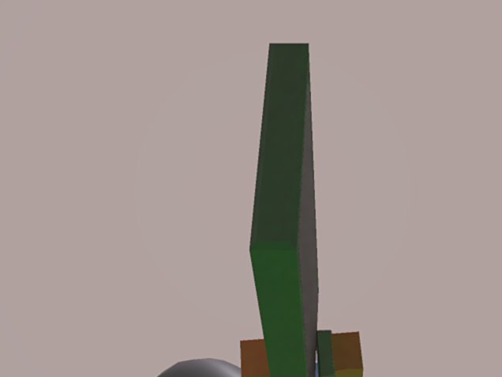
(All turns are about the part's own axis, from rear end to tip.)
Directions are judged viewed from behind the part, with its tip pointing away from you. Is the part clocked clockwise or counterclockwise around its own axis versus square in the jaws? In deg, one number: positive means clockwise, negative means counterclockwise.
-6.8
